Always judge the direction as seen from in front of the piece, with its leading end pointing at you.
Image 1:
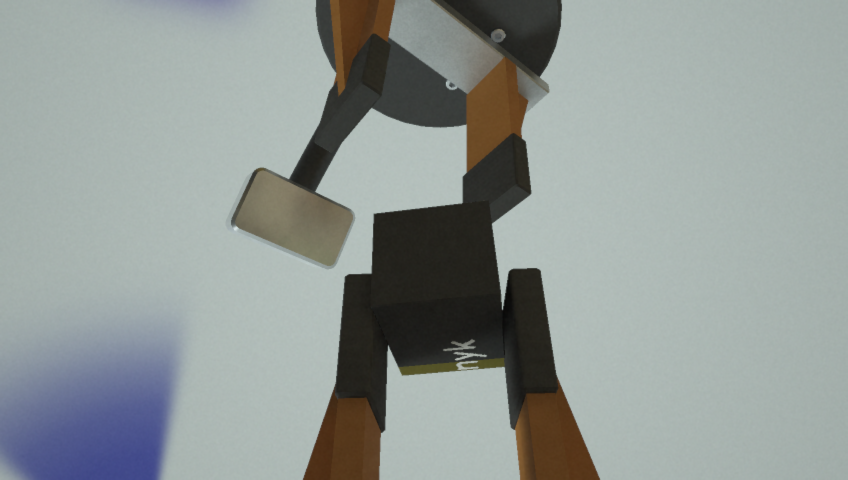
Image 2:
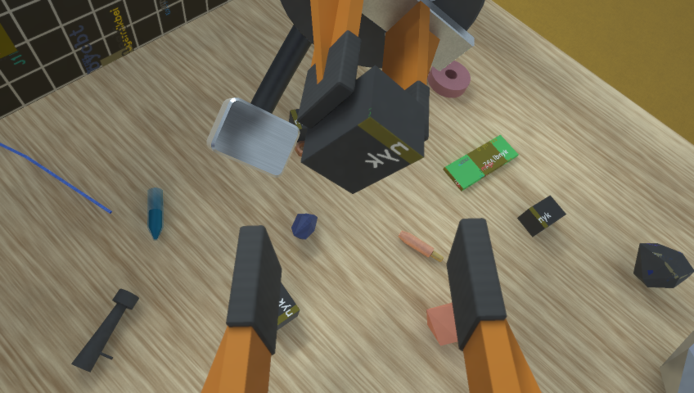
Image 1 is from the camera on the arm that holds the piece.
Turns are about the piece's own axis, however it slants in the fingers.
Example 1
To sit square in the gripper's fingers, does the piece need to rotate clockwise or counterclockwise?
counterclockwise
